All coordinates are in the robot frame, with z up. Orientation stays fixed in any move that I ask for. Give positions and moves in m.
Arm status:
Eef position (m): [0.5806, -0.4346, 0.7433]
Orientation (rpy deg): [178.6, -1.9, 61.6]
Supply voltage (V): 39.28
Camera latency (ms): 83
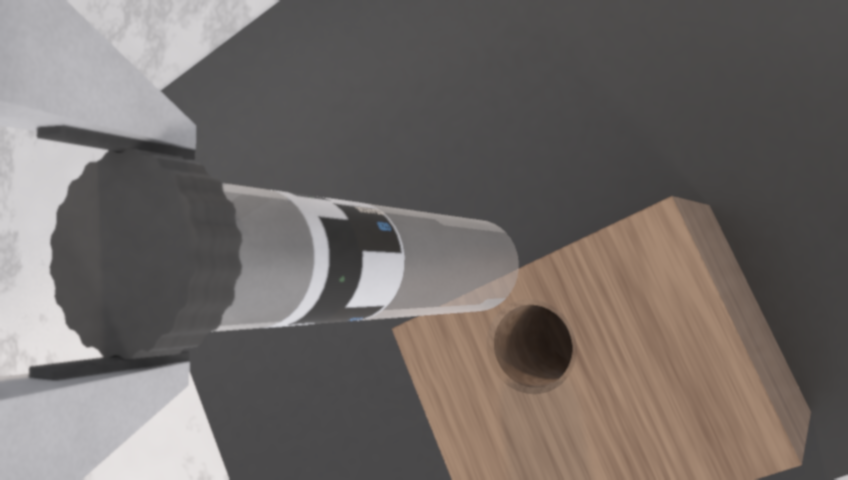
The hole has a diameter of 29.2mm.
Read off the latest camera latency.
83 ms
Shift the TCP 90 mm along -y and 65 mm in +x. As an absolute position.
[0.6456, -0.5246, 0.7433]
